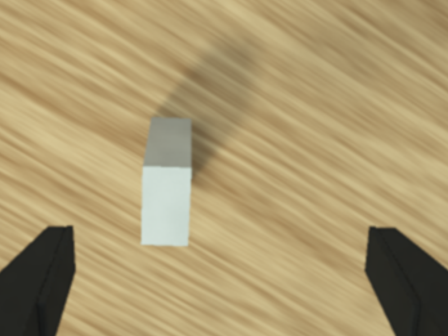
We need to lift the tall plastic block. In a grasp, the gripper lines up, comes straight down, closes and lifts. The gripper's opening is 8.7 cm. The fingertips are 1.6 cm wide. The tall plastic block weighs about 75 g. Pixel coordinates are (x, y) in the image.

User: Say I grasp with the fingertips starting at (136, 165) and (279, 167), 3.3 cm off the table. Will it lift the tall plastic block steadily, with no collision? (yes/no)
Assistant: yes
